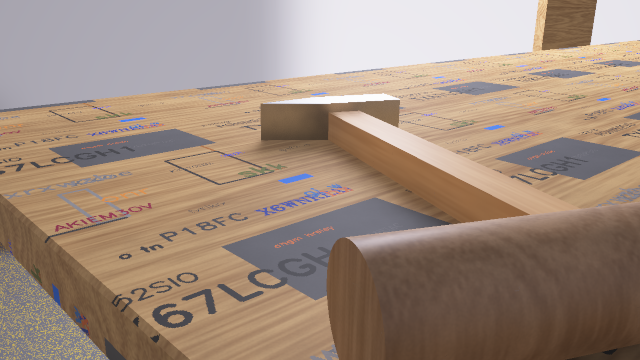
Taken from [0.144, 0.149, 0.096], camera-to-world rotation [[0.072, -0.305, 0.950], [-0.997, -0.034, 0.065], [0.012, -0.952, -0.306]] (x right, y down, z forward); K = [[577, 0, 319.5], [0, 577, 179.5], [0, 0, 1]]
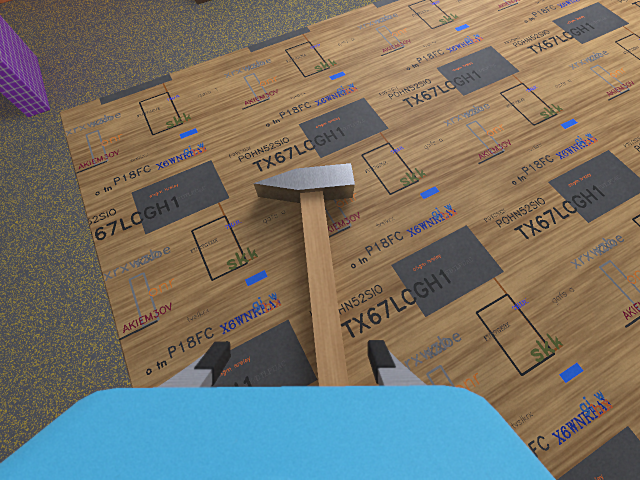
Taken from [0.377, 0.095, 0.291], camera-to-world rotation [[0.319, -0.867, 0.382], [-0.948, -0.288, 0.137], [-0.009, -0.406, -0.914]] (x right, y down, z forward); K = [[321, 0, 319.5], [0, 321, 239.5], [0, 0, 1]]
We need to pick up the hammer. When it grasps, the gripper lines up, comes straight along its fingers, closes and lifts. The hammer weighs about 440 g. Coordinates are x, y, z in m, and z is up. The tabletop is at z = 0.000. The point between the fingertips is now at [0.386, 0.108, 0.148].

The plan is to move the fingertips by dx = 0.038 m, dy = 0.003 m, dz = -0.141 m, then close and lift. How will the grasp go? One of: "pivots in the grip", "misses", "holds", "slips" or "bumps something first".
pivots in the grip

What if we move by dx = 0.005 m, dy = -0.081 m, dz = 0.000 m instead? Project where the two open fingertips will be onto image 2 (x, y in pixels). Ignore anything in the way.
[421, 405] and [568, 404]

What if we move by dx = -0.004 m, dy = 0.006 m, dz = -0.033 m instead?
[233, 359] and [345, 358]

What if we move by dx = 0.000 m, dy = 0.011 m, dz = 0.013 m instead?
[197, 337] and [345, 335]

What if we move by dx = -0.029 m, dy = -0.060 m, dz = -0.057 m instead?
[339, 451] and [449, 450]

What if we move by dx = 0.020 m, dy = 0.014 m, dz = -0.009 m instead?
[226, 300] and [347, 298]

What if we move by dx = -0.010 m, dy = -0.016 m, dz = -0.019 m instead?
[263, 387] and [389, 386]

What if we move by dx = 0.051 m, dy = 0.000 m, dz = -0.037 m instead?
[283, 269] and [382, 268]

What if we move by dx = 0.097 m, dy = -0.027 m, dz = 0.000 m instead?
[354, 182] and [464, 181]
